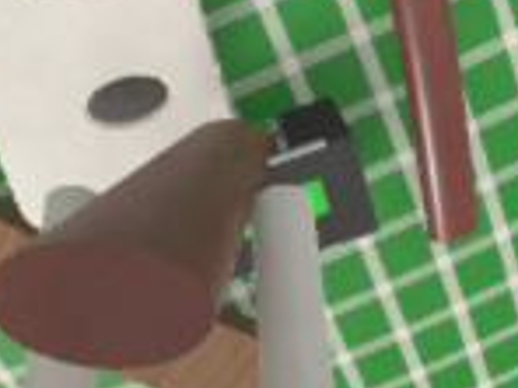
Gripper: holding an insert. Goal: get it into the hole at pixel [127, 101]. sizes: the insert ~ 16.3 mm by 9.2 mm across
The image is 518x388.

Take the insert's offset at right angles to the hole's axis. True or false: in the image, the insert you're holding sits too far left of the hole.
False
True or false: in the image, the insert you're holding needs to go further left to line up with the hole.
True
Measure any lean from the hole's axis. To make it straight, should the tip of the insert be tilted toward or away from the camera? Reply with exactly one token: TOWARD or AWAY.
TOWARD
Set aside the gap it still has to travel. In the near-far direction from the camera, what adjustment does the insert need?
Move it nearer the camera.
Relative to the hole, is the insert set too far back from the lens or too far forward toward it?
Too far back from the lens, 6 mm.
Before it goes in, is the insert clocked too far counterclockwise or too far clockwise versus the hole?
clockwise
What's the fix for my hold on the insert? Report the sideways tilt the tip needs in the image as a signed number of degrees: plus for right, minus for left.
-9°
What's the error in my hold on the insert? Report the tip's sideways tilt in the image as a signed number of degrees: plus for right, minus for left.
9°
